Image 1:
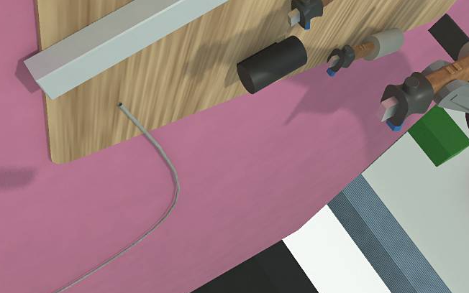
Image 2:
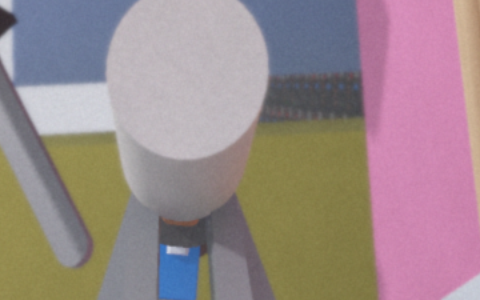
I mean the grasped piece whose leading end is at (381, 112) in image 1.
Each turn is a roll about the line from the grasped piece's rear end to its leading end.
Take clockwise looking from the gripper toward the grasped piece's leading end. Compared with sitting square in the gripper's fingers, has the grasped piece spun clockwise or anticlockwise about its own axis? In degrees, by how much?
Clockwise, 5°
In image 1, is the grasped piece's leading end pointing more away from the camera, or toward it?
Toward
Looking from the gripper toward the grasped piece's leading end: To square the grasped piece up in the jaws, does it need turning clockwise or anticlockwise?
Anticlockwise
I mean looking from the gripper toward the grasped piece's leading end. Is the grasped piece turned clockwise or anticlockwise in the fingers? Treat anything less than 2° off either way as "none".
Clockwise
